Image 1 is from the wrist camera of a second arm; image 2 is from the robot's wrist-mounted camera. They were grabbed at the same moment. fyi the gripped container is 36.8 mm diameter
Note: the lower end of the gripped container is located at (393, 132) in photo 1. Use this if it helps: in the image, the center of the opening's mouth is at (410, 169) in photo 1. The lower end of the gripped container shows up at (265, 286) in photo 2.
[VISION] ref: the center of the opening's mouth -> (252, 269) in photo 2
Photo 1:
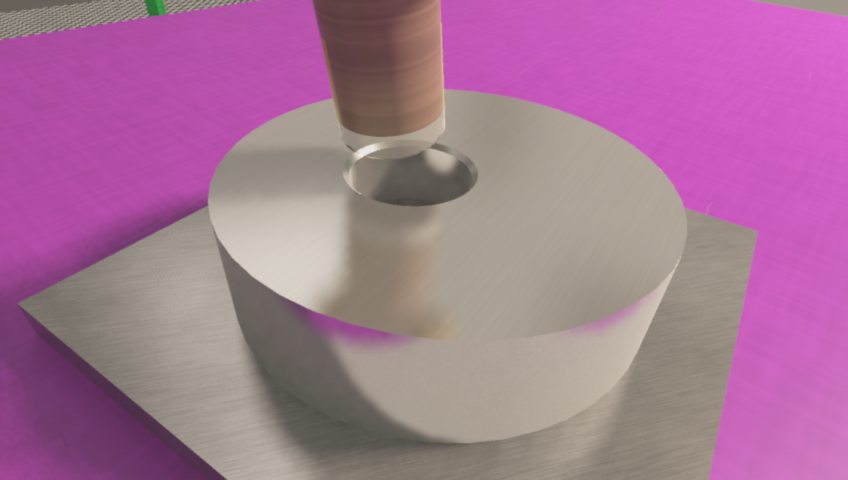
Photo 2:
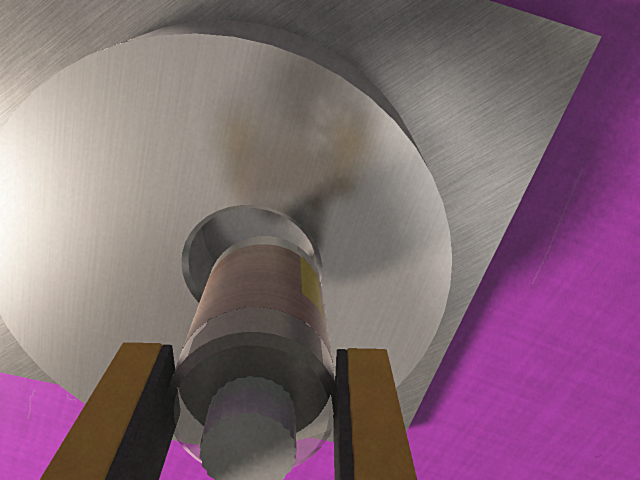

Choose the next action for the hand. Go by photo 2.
Swing the gripped container's rear end 9° away from the viewer, pivoting on its leading end. Shift the gripped container 6 mm to the left. Then slide it straight in.

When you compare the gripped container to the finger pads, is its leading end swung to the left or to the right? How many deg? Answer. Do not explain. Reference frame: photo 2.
3° left
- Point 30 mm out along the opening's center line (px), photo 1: (413, 90)
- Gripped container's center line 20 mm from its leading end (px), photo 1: (386, 79)
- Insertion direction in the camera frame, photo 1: [-0.05, 0.79, 0.61]
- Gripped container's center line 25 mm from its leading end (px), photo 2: (261, 321)
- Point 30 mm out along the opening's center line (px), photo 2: (240, 319)
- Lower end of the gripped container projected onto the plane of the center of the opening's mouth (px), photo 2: (269, 265)
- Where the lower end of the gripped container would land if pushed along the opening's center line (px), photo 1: (393, 168)
